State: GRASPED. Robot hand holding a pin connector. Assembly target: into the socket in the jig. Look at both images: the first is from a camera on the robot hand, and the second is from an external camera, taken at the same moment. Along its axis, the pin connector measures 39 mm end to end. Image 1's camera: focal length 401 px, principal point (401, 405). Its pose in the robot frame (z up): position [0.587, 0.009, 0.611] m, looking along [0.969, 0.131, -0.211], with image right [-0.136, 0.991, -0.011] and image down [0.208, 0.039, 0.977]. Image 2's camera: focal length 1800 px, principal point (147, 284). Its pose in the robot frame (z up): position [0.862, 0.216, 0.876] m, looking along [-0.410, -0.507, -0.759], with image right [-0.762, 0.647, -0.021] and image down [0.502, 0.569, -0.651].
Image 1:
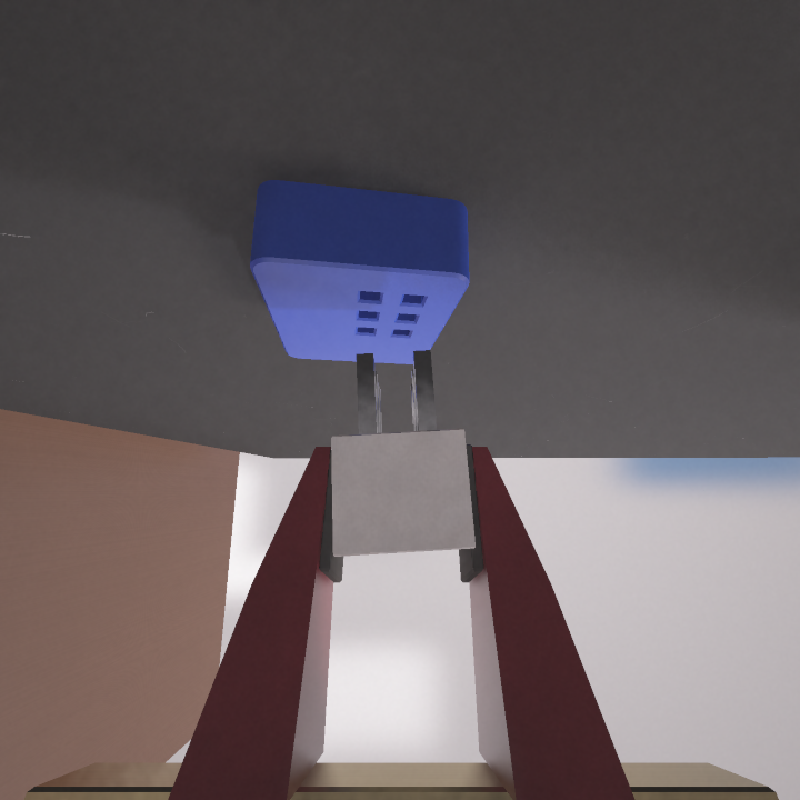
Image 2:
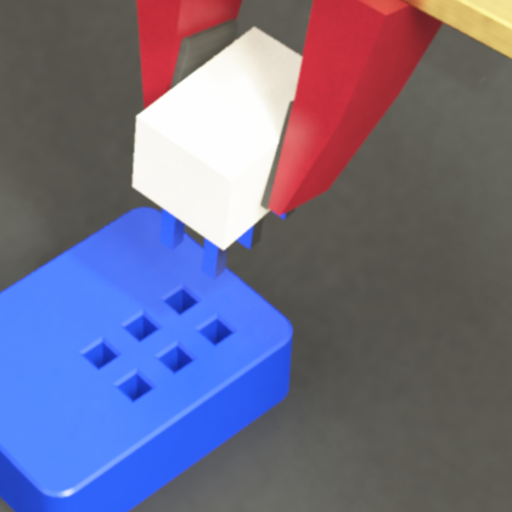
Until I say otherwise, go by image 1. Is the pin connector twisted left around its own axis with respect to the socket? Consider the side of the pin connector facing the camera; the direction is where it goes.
yes

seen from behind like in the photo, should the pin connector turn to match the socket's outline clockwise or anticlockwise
clockwise

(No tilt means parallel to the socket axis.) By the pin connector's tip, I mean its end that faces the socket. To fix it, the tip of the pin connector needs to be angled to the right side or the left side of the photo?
It needs to be angled to the right side.

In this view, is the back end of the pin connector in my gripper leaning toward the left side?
No

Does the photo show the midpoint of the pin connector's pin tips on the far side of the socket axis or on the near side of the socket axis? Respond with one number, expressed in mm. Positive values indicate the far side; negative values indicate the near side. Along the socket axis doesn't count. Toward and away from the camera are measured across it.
-20.5

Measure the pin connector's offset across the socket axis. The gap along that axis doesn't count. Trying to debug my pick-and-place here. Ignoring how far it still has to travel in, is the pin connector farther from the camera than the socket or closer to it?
Closer

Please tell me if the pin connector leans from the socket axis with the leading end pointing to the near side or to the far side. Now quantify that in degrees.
far side, 2 degrees

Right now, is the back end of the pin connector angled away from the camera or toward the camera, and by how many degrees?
Toward the camera, 2 degrees

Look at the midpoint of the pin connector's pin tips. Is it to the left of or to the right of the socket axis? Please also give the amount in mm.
right, 2.2 mm

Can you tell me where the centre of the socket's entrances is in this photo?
(387, 317)

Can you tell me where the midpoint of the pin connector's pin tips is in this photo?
(394, 372)

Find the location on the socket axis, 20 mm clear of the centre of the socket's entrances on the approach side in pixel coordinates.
(386, 381)

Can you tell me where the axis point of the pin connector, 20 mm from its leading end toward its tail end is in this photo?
(399, 455)

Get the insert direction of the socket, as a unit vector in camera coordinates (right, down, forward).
[0.01, -0.98, 0.21]

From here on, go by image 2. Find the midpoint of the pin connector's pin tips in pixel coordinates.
(227, 226)

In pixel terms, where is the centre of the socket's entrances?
(158, 341)

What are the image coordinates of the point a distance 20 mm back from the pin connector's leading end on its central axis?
(235, 164)

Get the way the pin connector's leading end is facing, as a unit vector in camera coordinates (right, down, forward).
[-0.05, 0.63, 0.78]

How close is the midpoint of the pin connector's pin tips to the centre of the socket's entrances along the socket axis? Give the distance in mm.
23.6 mm

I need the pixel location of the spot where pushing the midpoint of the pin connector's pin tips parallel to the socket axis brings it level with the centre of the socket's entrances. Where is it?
(226, 295)

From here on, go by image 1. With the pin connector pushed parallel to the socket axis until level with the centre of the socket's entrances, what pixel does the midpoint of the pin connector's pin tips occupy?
(395, 283)
